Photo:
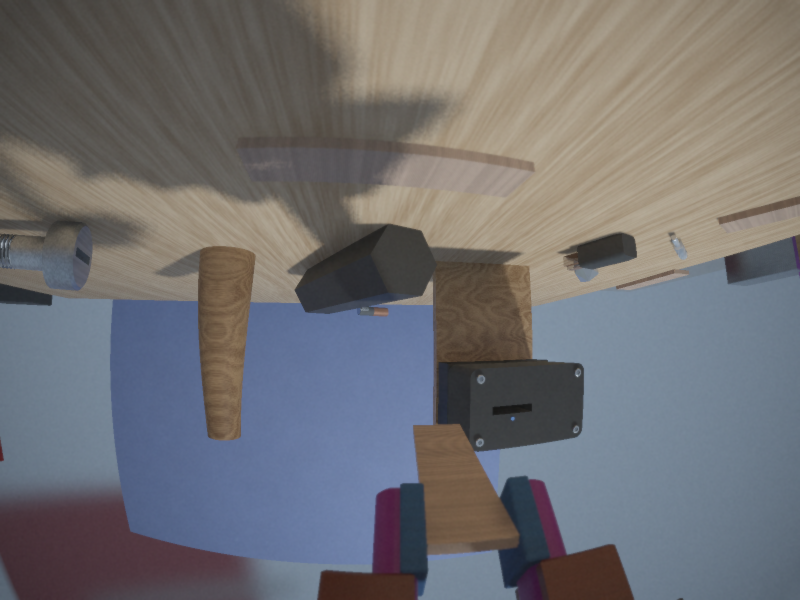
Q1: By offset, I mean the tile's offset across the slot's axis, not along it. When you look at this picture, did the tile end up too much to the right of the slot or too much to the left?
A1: left
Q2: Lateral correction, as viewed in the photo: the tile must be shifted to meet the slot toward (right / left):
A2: Right
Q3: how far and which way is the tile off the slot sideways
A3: 43 mm left
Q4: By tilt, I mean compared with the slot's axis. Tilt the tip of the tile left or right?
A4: Left
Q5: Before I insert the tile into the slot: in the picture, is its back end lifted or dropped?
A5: Dropped
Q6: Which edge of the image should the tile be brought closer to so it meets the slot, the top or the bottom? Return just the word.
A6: top
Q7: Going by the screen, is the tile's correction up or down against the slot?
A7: The correction is up on the screen.
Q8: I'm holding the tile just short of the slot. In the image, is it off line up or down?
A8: down
